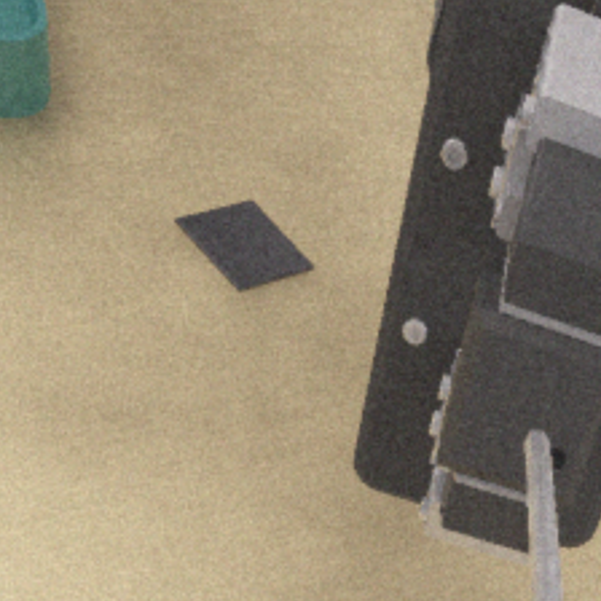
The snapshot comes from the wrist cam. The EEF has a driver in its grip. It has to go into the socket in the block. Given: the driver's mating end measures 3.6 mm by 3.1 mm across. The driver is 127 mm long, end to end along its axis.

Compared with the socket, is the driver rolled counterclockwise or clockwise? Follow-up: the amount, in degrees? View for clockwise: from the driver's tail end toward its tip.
Hard to tell from this view: probably between 2° clockwise and 29° counterclockwise. I'd look again from closer, or from another side.

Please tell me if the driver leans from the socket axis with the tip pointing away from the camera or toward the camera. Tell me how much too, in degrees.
Away, 1°

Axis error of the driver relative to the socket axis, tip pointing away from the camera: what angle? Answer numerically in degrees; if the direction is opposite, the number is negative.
+1

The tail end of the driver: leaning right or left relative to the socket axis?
Right

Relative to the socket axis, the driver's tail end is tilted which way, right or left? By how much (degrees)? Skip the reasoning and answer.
Right, 2°

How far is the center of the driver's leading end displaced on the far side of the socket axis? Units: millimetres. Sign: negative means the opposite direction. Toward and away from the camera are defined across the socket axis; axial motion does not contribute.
-15

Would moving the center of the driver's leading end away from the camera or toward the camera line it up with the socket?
Away

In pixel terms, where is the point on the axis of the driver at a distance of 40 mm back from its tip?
(545, 560)

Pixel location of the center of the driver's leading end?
(536, 440)

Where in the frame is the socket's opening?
(556, 458)

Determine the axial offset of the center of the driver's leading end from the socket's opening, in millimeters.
31 mm

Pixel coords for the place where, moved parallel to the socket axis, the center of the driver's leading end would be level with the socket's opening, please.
(537, 369)

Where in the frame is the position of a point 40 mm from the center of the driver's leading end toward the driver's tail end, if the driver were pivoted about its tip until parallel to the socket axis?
(536, 568)
